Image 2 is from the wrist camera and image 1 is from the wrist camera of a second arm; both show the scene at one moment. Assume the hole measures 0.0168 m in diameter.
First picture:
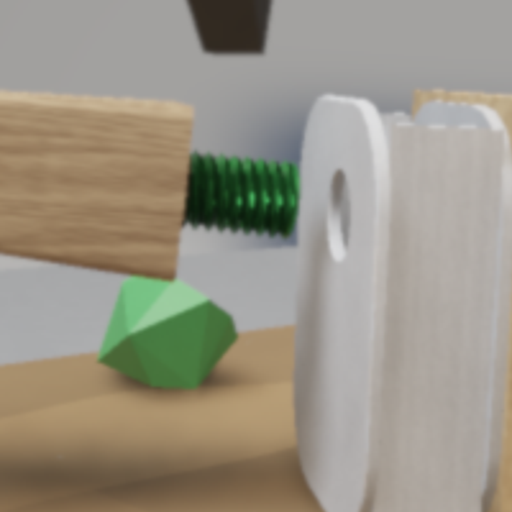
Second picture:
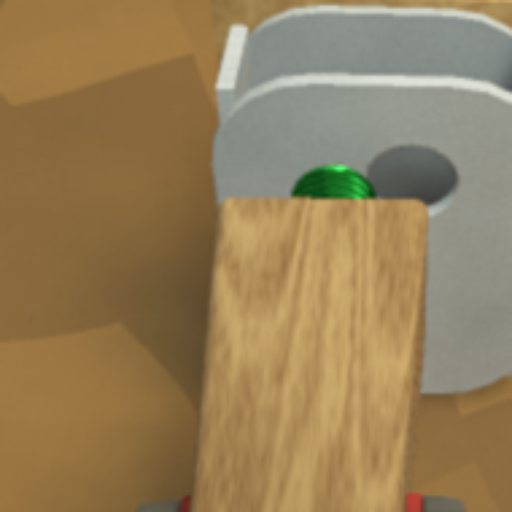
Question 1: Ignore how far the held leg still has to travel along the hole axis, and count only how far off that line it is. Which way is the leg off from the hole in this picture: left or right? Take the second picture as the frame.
left
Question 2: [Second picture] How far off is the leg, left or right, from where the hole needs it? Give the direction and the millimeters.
13.9 mm left
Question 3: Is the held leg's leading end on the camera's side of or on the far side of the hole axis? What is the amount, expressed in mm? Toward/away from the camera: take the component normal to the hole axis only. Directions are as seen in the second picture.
0.3 mm to the camera's side
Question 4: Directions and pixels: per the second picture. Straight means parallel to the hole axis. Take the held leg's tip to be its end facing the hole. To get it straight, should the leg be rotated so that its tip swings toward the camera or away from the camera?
Toward the camera
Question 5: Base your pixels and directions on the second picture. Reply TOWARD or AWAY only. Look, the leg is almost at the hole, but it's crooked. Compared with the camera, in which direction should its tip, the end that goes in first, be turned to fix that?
TOWARD
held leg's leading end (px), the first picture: [291, 200]
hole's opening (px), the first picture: [338, 215]
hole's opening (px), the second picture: [411, 183]
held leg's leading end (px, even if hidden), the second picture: [334, 199]
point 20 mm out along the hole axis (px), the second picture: [410, 256]
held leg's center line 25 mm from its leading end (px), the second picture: [326, 287]
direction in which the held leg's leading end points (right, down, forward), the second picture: [-0.07, -0.58, 0.81]
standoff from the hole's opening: 6.3 mm
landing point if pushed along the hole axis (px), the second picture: [336, 177]
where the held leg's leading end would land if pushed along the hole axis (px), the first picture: [322, 201]
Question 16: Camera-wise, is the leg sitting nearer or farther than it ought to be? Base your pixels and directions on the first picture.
farther
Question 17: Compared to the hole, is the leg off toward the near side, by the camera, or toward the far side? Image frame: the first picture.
Toward the far side, 13.6 mm.
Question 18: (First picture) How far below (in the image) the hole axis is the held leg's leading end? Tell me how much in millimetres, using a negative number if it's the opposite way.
-2.6
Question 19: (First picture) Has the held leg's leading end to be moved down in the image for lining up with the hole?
yes
